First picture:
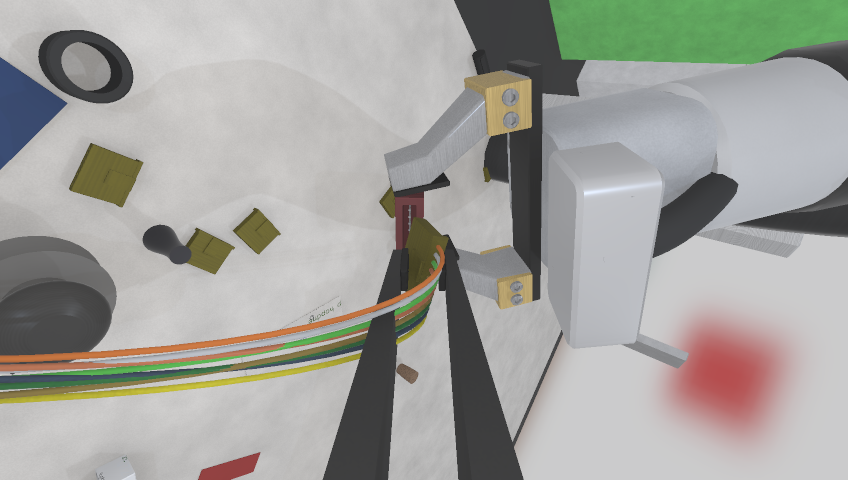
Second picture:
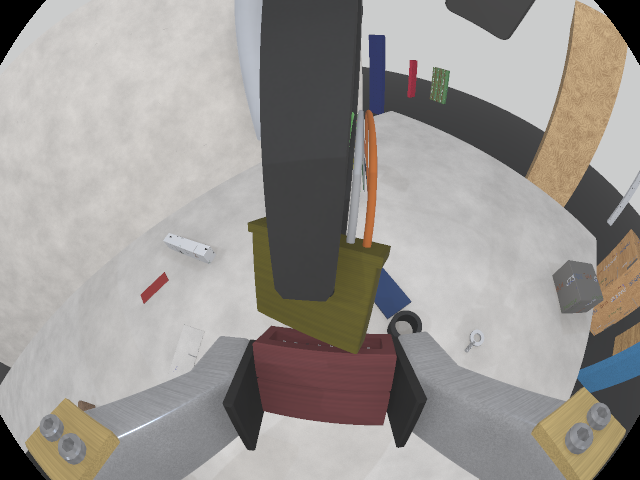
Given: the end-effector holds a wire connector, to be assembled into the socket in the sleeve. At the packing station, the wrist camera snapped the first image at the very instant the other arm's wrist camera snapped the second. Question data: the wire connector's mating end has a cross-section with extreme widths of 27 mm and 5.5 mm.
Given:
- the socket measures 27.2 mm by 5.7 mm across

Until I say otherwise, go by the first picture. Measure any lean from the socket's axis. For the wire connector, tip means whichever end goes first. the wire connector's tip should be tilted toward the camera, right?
yes
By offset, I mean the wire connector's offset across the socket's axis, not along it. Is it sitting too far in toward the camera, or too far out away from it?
Too far out away from it
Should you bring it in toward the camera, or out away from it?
In toward the camera
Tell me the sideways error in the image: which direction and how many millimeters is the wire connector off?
Right, 1.0 mm
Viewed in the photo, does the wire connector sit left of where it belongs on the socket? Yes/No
No
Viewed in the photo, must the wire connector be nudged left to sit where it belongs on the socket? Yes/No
Yes
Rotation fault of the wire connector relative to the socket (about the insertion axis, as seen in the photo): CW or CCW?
CW
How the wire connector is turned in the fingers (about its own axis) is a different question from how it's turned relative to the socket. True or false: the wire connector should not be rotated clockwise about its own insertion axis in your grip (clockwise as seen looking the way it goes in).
True
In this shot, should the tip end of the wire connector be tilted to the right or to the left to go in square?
It should be tilted to the right.
